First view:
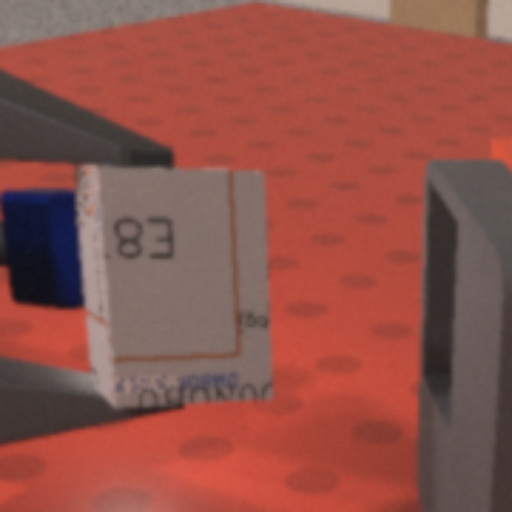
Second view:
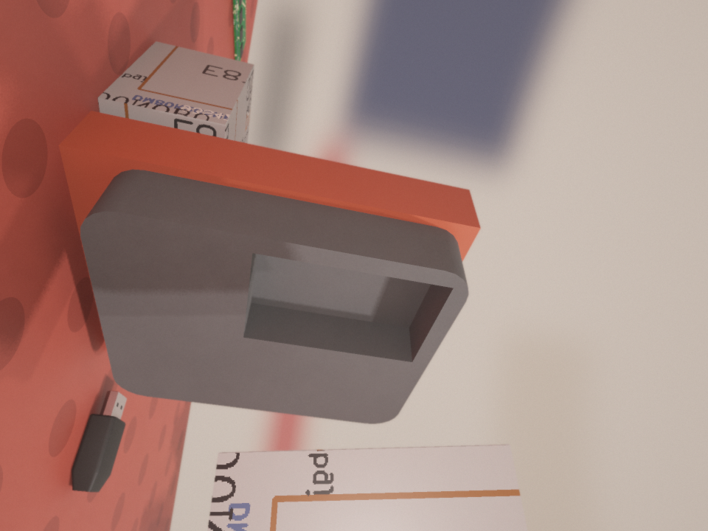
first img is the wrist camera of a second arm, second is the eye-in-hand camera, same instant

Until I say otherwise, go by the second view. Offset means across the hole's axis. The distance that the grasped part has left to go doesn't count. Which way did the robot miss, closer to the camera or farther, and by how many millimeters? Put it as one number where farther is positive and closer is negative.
-5.1 mm
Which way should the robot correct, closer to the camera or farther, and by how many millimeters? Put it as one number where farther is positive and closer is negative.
+5.1 mm
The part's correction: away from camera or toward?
Away from the camera.
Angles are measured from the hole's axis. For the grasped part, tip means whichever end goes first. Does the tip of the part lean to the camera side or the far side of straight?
It leans to the camera side, by 11°.
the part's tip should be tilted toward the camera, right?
no
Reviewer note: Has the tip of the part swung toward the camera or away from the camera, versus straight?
The tip has swung 11° toward the camera.
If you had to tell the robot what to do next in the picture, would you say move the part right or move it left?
I'd say move it left.
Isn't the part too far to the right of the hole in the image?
Yes
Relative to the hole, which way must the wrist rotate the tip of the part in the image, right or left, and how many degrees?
Right, 2 degrees
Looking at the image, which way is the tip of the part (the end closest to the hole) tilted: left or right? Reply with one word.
left
